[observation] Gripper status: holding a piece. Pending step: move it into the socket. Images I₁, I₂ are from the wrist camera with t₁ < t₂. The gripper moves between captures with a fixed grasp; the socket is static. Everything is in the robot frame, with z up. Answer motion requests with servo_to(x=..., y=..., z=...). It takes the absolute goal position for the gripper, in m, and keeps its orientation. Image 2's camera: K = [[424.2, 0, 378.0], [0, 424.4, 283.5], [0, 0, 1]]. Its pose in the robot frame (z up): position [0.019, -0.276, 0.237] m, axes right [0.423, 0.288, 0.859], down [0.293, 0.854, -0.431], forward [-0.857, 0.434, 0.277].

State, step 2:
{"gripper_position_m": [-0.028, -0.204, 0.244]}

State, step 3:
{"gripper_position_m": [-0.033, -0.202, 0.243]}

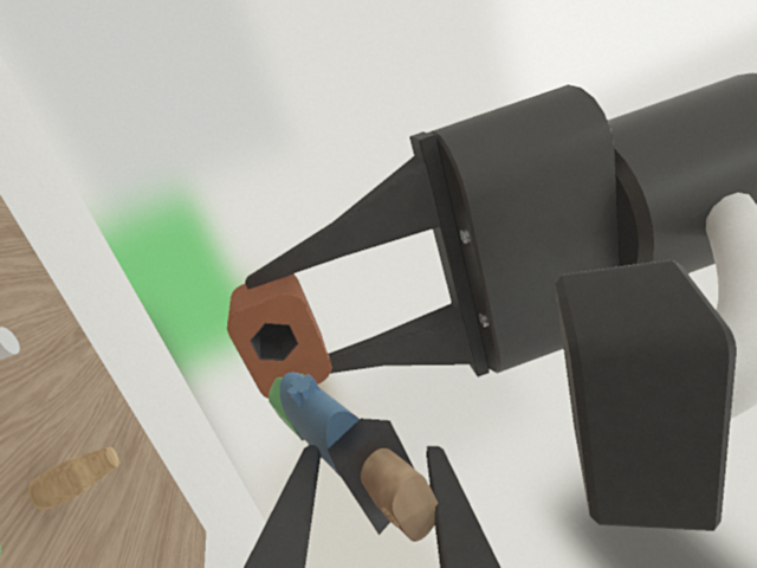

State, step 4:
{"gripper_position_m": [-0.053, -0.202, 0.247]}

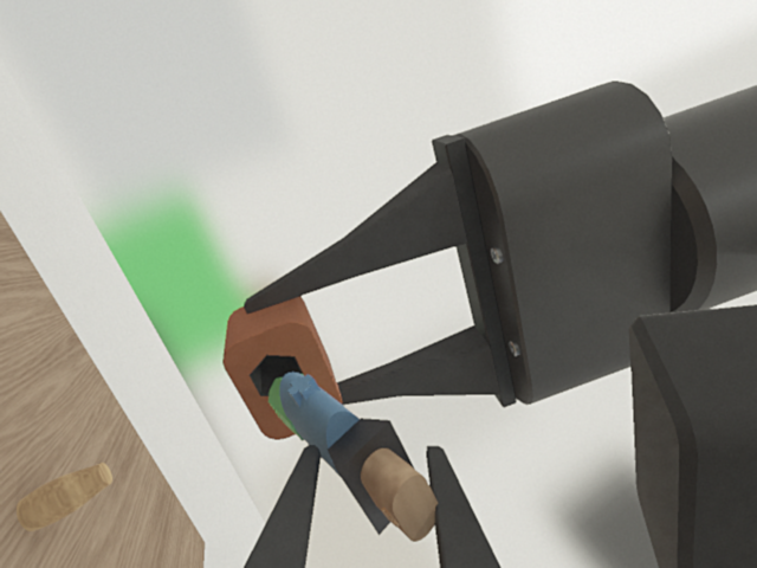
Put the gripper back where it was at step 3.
servo_to(x=-0.033, y=-0.202, z=0.243)
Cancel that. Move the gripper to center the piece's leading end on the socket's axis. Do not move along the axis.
servo_to(x=-0.053, y=-0.205, z=0.247)
